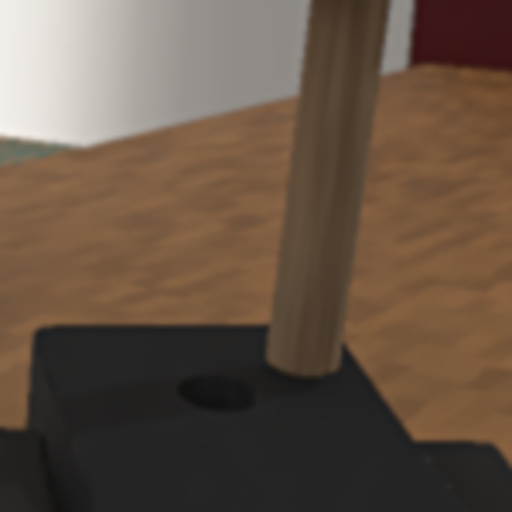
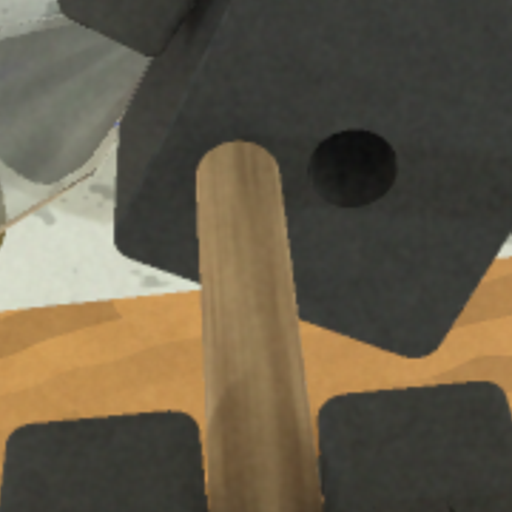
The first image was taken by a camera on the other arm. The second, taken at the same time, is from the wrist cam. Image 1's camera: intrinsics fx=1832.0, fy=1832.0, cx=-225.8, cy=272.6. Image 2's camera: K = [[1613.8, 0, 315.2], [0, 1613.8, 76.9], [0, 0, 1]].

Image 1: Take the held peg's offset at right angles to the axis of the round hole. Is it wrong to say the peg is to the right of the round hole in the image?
No
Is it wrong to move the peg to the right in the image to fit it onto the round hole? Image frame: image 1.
Yes
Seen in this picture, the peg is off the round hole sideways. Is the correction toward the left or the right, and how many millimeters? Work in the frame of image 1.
Toward the left, 6.2 mm
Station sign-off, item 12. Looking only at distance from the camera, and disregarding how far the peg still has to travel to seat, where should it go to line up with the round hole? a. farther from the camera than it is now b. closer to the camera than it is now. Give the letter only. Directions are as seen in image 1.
b
